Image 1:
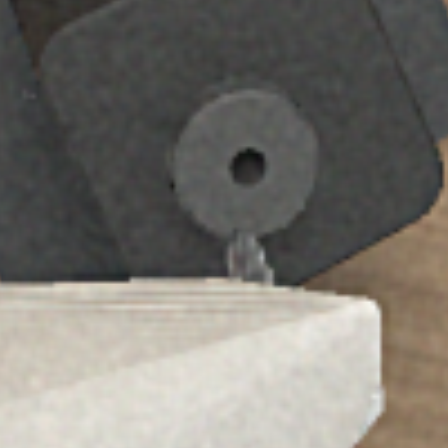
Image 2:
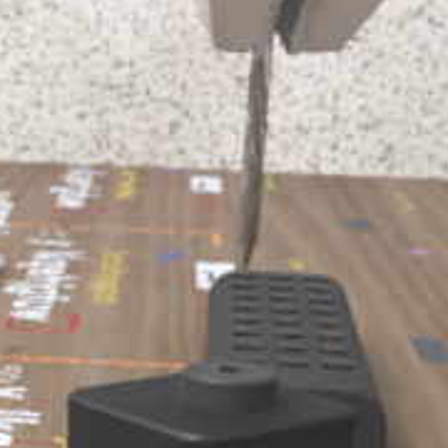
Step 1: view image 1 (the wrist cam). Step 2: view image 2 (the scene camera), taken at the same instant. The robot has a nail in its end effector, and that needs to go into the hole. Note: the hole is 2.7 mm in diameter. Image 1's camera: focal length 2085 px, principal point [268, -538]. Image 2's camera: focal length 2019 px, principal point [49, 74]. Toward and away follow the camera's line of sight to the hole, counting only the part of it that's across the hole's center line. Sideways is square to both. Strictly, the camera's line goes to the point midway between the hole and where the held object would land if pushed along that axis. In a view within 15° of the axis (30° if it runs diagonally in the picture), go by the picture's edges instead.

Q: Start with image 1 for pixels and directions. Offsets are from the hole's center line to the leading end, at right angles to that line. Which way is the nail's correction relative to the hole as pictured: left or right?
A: Right
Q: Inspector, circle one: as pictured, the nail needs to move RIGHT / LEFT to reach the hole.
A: Right
